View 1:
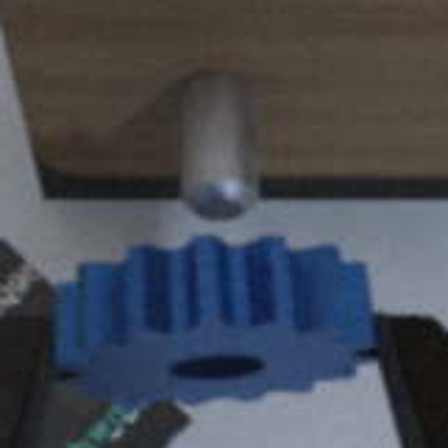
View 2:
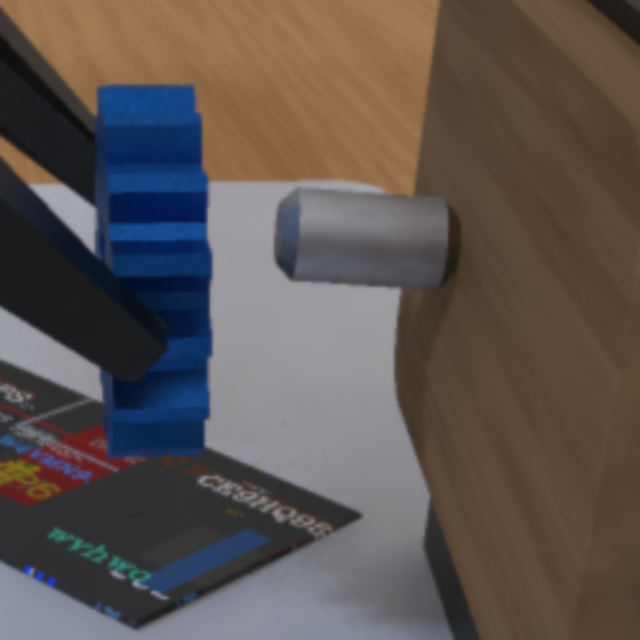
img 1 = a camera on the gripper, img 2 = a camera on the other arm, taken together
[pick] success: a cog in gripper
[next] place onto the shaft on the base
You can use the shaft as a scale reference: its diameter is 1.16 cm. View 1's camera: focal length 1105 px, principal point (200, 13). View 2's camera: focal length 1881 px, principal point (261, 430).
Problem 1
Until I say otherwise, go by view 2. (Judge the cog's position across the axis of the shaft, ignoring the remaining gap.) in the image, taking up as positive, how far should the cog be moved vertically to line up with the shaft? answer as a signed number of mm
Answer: +5.5 mm

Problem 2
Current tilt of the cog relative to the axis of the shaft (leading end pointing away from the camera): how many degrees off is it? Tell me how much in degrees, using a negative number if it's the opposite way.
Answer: 2

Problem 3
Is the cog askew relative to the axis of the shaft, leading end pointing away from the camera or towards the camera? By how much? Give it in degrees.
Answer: away, 2 degrees

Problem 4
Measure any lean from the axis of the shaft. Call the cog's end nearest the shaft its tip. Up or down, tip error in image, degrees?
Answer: Up 5°

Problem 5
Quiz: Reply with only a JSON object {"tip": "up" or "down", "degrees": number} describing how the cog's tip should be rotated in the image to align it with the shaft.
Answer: {"tip": "down", "degrees": 5}

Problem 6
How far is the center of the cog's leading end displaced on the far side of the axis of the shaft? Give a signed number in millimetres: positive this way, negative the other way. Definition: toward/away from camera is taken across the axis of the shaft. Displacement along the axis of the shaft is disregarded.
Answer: 3.0

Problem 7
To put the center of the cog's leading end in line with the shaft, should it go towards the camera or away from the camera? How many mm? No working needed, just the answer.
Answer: towards, 3.0 mm

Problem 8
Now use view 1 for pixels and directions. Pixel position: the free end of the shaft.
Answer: (219, 210)

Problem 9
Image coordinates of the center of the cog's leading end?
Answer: (212, 290)

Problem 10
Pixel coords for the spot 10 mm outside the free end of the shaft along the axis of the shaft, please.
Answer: (220, 274)

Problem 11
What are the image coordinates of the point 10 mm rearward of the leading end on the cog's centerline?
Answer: (216, 358)

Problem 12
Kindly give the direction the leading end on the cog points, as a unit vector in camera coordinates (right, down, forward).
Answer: [-0.06, -0.85, 0.53]

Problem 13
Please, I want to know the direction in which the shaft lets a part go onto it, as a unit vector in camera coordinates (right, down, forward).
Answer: [0.00, -0.81, 0.59]

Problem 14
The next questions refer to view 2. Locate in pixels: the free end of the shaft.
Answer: (277, 232)

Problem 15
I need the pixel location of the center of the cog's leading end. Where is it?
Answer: (193, 271)

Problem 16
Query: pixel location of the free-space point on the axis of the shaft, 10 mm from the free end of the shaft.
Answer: (197, 227)

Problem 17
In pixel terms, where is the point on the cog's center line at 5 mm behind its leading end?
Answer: (153, 271)

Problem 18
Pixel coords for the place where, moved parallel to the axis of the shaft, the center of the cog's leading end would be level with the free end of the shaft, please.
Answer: (272, 276)

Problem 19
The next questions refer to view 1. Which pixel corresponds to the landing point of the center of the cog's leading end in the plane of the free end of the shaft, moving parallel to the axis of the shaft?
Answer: (211, 228)
